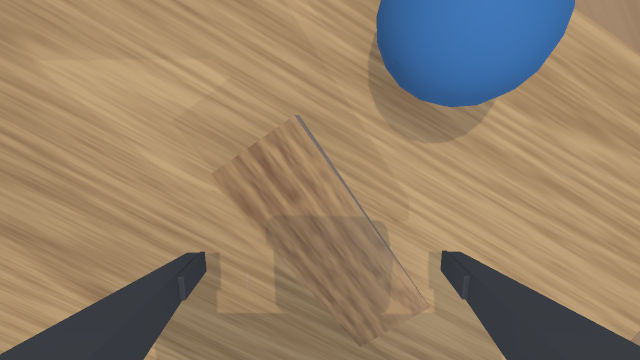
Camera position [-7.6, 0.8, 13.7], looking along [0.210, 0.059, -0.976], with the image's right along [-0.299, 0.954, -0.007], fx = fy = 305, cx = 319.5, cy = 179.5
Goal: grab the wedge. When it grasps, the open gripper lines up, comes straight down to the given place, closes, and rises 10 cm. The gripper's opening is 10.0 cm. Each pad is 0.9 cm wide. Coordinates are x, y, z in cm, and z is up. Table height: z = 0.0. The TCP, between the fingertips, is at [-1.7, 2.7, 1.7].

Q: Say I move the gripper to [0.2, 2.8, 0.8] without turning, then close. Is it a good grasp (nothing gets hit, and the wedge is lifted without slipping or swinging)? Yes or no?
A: No

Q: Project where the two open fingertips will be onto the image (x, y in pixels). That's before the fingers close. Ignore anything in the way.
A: [205, 286] and [418, 286]

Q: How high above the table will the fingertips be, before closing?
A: 0.8 cm
